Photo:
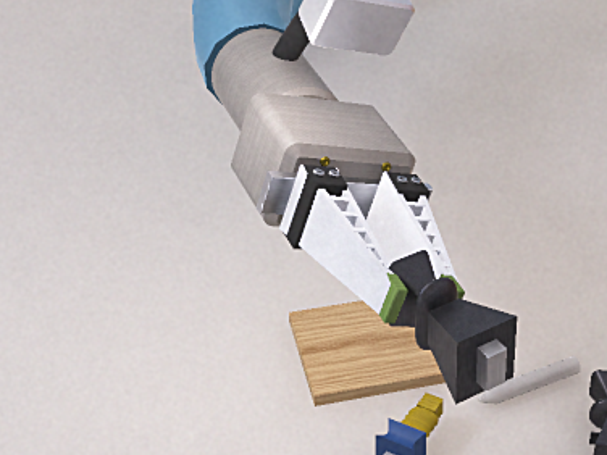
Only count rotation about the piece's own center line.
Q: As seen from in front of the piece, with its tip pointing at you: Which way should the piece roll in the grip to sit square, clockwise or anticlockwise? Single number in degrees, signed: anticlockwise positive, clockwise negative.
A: -20

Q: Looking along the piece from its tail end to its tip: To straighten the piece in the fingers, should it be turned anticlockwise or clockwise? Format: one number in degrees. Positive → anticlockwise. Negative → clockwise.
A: 20
